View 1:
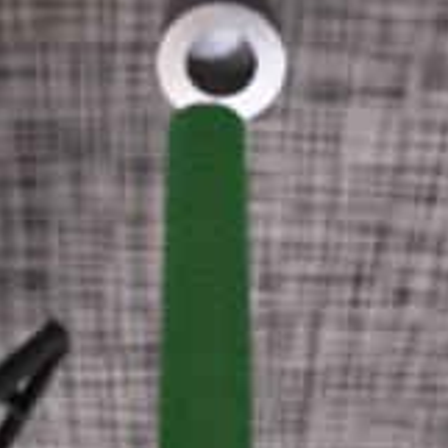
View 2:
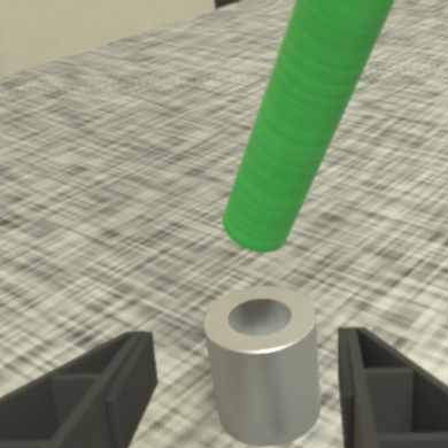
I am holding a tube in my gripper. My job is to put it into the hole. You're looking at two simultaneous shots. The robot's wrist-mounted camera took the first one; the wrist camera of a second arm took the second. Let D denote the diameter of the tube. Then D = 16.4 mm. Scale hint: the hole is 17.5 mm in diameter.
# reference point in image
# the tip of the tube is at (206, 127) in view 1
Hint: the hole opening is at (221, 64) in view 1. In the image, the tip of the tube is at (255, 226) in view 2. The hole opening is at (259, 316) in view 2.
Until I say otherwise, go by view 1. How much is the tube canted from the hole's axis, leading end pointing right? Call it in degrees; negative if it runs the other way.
1

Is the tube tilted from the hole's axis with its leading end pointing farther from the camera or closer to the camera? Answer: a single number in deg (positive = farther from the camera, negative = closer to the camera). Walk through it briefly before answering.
Leading end at (206, 127)
50 mm back along its center line: (205, 332)
If it were straight, that would be at (207, 235)
The difference has a component of 112.8 px farther from the camera
At about 5.03 px/mm, that's 112.8 / 5.03 = 22.4 mm
Its tail end leans asin(22.4 / 50) = 27° that way, so its leading end points closer to the camera
Final answer: -27

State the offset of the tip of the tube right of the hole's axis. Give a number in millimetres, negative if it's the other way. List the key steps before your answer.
Leading end at (206, 127), hole at (221, 64)
Gap along the axis ≈ 30.7 mm
Pushed straight in, it lands at (206, 83)
Its miss has a component of 15.5 px left
Scale that way ≈ 4.2 px/mm
Offset = 15.5 / 4.2 = 3.7 mm
Final answer: -3.7

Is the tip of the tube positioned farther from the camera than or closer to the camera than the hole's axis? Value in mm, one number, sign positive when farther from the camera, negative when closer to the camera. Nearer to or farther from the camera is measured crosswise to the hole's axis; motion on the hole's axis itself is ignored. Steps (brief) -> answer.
View 1: leading end at (206, 127), hole at (221, 64)
View 2: leading end at (255, 226), hole at (259, 316)
Let g be the gap along the axis, d the offset away from view 1's camera, and s the offset to the right in view 1
s ≈ -3.7 mm
In view 1 it looks 13.2 mm out along the axis: 0.29 g + 0.96 d + 0.03 s = 13.2
In view 2 it looks 21.6 mm out along the axis: 0.81 g - 0.37 d + 0.45 s = 21.6
Solving: g = 30.8 mm, d = 4.6 mm
Final answer: 4.6

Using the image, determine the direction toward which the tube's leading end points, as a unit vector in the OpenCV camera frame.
[0.00, -0.92, 0.40]

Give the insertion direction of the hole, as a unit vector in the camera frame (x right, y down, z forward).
[-0.01, -0.64, 0.77]

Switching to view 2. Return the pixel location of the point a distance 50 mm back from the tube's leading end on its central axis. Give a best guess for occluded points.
(327, 44)

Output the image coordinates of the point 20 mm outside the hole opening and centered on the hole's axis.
(253, 253)

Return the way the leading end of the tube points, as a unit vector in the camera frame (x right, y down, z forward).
[-0.34, 0.55, 0.76]

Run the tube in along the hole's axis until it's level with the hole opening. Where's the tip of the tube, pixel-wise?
(265, 328)
